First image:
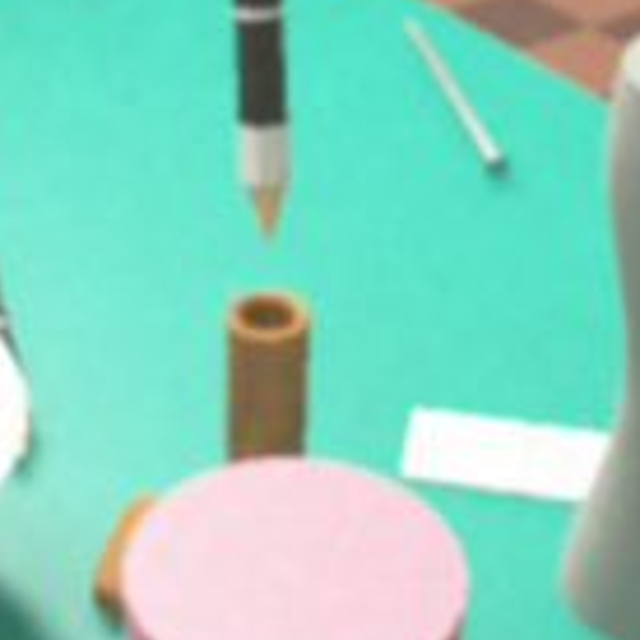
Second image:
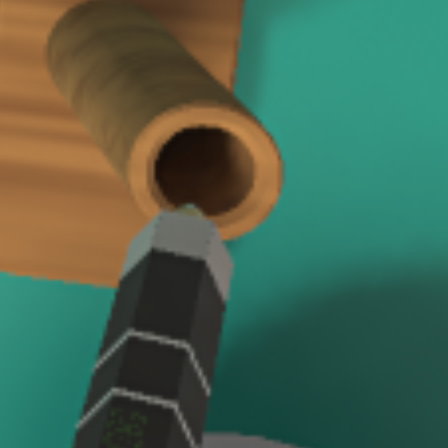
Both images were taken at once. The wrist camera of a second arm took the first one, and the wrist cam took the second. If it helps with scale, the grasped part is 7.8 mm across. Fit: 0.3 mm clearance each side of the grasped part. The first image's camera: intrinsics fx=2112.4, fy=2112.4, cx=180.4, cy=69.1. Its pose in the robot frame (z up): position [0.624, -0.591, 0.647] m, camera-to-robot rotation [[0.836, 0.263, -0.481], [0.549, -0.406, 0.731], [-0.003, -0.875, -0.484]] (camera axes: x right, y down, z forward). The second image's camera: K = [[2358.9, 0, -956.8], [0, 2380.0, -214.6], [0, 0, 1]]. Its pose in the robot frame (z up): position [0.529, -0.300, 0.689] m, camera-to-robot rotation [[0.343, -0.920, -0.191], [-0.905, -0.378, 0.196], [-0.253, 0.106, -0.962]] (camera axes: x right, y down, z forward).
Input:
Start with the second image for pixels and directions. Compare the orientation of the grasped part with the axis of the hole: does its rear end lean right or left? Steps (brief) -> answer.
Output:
Leading end at [191, 207]
30 mm back along its center line: [159, 347]
If it were straight, that would be at [278, 319]
The difference has a component of 113.3 px left
At about 14.55 px/mm, that's 113.3 / 14.55 = 7.8 mm
Its rear end leans asin(7.8 / 30) = 15° that way, so its leading end points right
Final answer: left
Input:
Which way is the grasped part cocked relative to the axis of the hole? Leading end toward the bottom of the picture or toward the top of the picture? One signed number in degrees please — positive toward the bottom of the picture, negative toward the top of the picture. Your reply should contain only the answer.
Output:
-6
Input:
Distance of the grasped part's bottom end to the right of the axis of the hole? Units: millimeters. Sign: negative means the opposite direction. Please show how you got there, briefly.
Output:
Leading end at [191, 207], hole at [206, 173]
Gap along the axis ≈ 9.7 mm
Pushed straight in, it lands at [168, 178]
Its miss has a component of 37.5 px left
Scale that way ≈ 12.05 px/mm
Offset = 37.5 / 12.05 = 3.1 mm
Final answer: -3.1
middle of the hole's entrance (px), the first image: [268, 312]
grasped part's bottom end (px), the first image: [268, 247]
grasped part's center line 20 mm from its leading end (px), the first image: [263, 118]
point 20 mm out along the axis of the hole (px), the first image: [270, 200]
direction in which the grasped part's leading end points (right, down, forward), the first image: [0.05, 0.97, 0.22]
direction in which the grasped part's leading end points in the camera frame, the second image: [0.49, -0.20, 0.85]
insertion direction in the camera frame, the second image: [0.25, -0.11, 0.96]
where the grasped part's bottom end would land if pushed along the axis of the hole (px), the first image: [267, 300]
